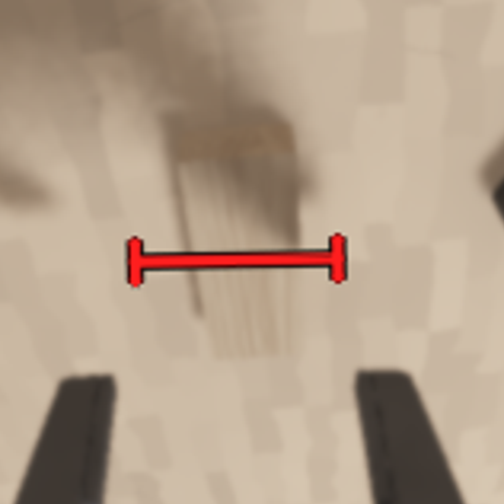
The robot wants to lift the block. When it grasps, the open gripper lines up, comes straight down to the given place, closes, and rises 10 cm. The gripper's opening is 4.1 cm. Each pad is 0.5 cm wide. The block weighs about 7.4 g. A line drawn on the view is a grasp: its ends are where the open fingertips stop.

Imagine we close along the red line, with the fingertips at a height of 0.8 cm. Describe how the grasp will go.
It's held firmly, and lifts cleanly.
